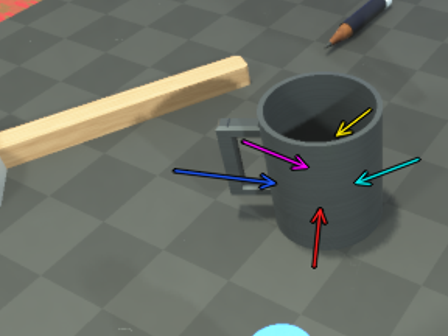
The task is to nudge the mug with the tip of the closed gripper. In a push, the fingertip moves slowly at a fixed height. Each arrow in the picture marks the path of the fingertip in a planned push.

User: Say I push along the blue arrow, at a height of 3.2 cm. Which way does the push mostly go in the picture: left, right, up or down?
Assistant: right

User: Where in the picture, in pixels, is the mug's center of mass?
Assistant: (316, 169)

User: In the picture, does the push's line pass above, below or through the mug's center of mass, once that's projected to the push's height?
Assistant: Below it

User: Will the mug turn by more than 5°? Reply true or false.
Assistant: true
